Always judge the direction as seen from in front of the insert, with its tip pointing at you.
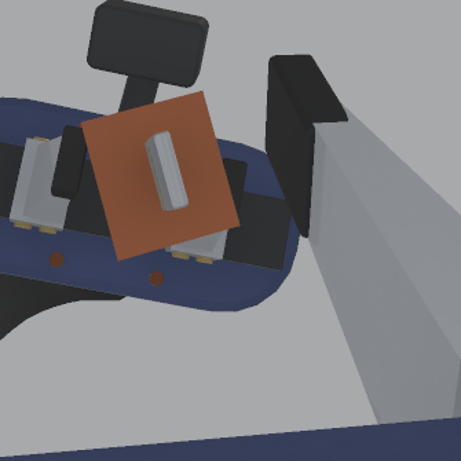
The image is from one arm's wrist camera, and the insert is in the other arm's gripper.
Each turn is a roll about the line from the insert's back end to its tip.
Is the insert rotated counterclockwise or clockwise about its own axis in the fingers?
counterclockwise
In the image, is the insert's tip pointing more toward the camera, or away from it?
toward
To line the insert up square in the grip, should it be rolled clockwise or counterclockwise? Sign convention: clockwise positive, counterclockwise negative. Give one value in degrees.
27
